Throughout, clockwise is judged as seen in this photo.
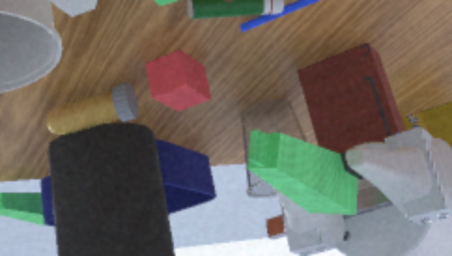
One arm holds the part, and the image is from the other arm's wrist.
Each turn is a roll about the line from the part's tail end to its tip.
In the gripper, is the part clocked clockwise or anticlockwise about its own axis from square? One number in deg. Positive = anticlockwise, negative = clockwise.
-18
